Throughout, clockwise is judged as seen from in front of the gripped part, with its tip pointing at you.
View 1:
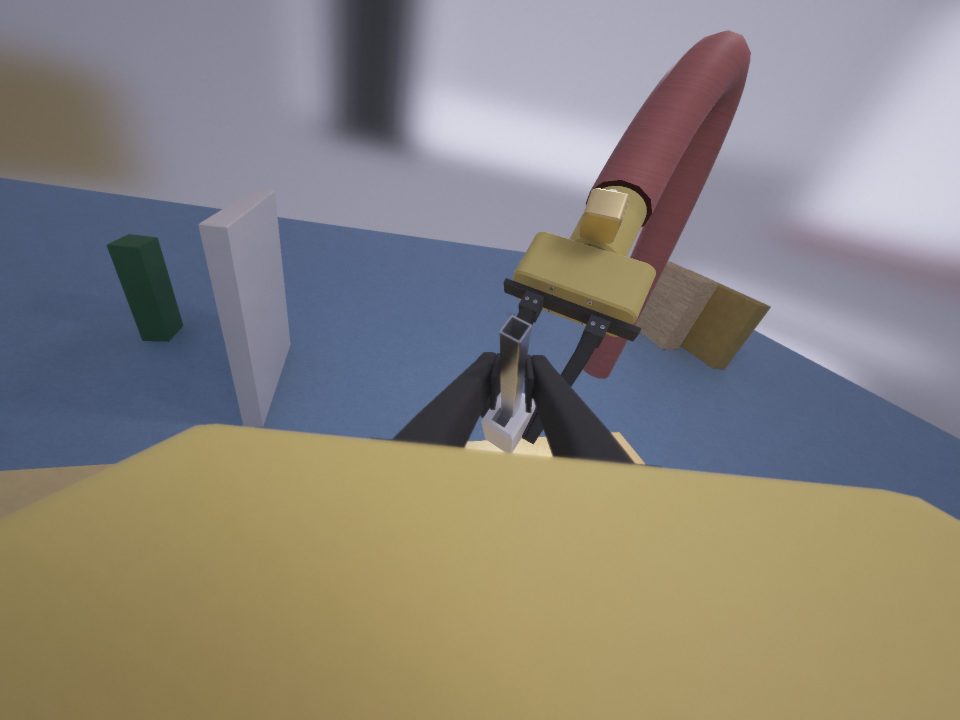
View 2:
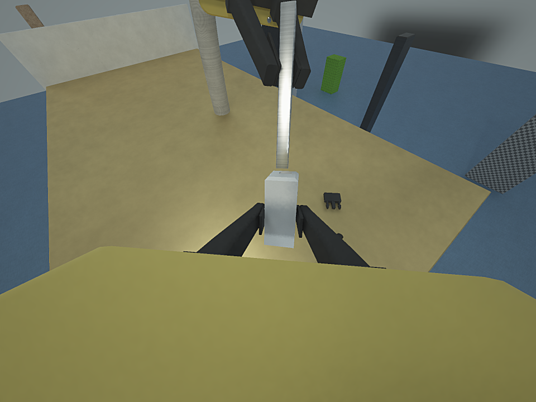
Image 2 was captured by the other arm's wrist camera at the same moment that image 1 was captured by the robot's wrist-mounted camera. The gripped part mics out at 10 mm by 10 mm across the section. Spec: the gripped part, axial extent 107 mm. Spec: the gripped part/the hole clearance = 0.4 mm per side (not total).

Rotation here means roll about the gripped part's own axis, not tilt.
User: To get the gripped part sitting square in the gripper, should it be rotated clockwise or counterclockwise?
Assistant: Clockwise
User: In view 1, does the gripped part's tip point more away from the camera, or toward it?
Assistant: Away
